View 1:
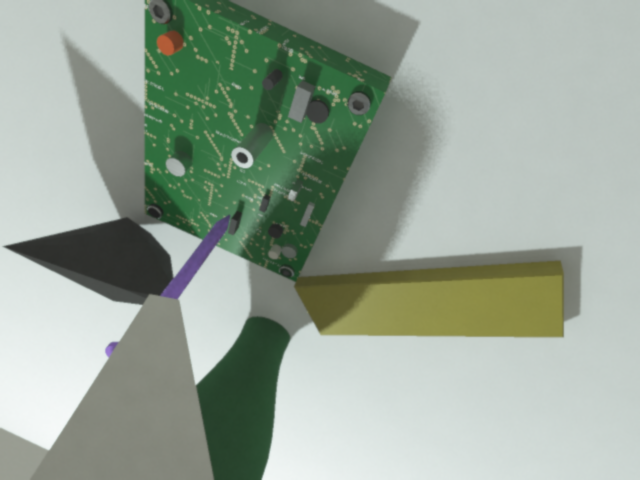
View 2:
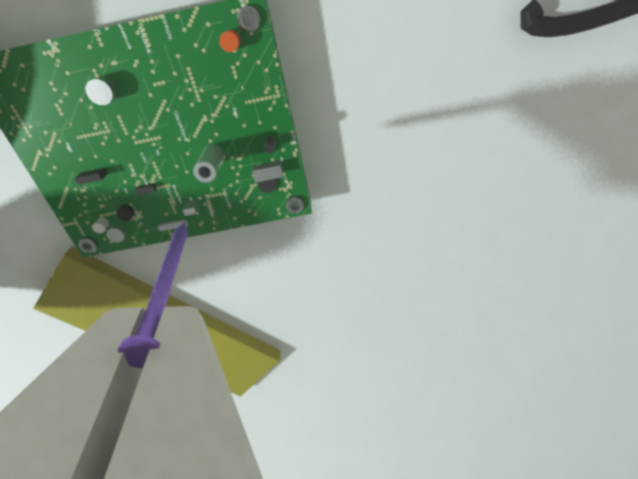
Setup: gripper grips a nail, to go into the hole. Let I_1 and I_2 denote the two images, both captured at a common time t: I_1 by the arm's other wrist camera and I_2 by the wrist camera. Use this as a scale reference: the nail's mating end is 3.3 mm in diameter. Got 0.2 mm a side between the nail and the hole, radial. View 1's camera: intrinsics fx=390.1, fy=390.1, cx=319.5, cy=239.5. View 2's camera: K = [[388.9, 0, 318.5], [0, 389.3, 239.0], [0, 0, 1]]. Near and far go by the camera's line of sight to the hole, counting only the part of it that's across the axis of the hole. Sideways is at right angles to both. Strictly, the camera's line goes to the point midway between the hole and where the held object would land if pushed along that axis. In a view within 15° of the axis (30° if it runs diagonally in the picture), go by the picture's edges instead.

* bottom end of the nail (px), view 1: [229, 215]
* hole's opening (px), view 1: [242, 157]
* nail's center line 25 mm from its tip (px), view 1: [181, 280]
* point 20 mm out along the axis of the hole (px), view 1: [209, 196]
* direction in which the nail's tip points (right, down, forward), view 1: [0.24, -0.61, 0.75]
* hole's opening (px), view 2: [204, 172]
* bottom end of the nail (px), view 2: [184, 223]
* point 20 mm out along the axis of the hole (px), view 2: [190, 202]
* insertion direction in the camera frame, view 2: [-0.06, -0.54, 0.84]
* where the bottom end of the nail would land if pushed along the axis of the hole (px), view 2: [198, 192]
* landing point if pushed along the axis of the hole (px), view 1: [258, 176]
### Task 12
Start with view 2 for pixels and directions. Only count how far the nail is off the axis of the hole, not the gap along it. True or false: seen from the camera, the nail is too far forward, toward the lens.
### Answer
False
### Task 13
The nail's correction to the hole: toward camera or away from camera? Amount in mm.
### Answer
Toward camera, 7 mm.
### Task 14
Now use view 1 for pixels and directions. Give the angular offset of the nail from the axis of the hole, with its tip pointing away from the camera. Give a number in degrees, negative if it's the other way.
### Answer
+3
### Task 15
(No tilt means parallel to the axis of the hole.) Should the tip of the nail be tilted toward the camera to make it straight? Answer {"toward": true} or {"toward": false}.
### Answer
{"toward": true}
